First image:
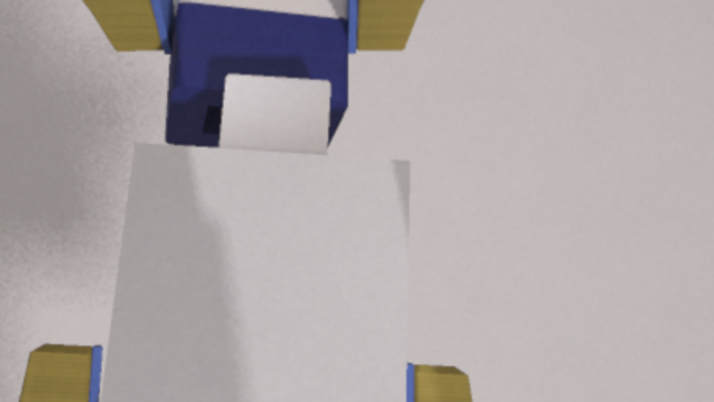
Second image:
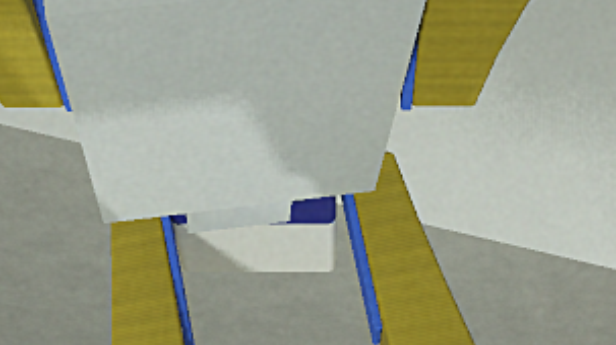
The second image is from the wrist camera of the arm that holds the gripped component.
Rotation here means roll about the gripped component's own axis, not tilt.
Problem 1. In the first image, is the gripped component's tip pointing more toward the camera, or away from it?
Away
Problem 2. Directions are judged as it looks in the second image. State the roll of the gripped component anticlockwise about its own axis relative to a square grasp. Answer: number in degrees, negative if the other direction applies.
8
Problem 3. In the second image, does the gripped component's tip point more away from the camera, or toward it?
Away
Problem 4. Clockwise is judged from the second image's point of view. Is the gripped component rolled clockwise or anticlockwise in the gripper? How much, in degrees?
8° anticlockwise
